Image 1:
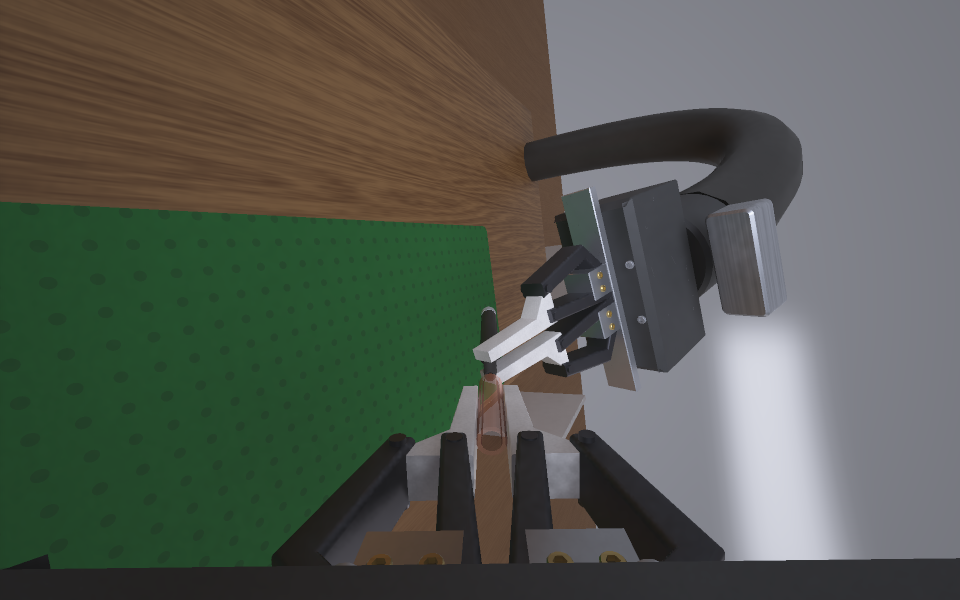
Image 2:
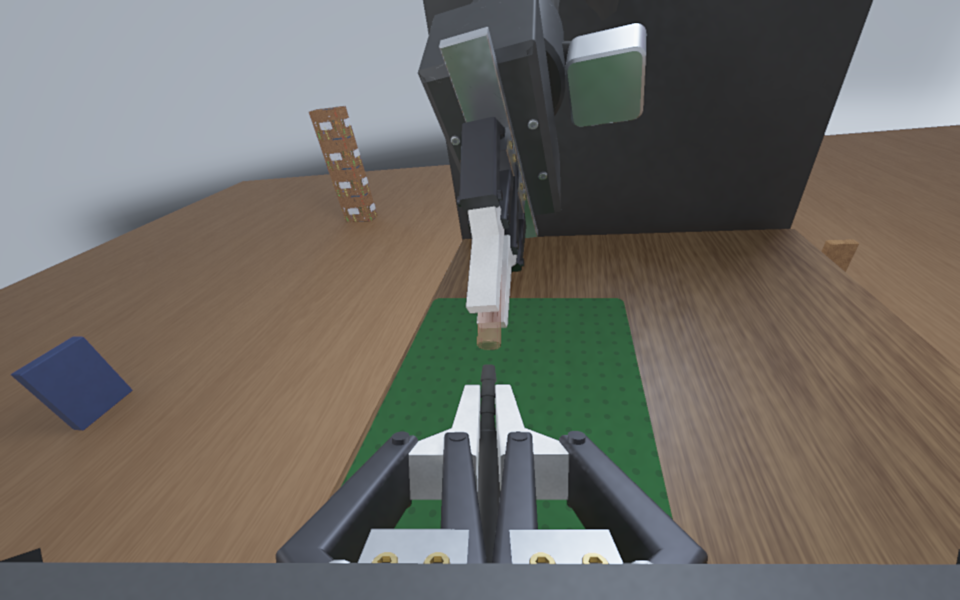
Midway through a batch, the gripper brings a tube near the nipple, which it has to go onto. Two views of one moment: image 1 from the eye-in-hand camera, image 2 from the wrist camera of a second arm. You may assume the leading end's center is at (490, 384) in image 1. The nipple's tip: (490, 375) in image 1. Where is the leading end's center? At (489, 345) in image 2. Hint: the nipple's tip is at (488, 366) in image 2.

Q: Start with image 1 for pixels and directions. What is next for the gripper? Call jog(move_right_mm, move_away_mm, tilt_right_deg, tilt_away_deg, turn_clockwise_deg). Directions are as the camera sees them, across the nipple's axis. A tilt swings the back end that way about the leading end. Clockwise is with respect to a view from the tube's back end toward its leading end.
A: jog(0.0, 0.0, 0, 0, 0)
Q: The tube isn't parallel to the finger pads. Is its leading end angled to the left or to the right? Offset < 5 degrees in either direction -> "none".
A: none
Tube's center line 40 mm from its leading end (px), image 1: (491, 436)
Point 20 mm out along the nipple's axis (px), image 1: (490, 395)
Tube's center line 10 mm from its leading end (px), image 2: (489, 324)
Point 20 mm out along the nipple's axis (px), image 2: (489, 321)
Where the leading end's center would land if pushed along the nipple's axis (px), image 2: (488, 366)
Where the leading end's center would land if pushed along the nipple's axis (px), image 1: (490, 375)
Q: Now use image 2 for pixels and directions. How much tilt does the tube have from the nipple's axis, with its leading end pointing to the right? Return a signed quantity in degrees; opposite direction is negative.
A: 0
